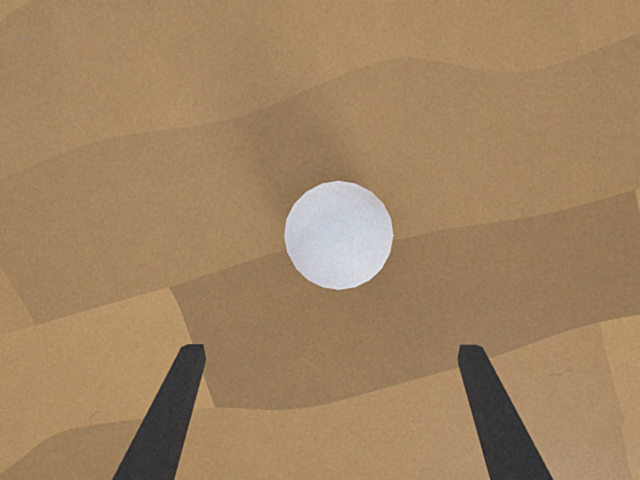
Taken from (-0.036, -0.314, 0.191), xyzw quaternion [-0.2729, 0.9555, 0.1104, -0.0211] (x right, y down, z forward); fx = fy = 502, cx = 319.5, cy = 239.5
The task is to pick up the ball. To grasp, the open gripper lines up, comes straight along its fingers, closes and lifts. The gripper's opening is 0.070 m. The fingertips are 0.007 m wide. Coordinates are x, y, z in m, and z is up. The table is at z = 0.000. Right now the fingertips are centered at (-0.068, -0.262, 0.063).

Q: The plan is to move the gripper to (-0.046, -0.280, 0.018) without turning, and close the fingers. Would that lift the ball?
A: Yes.

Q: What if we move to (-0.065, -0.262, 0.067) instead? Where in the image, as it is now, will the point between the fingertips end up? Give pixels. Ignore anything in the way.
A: (321, 352)

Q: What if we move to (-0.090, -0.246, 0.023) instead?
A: (358, 368)
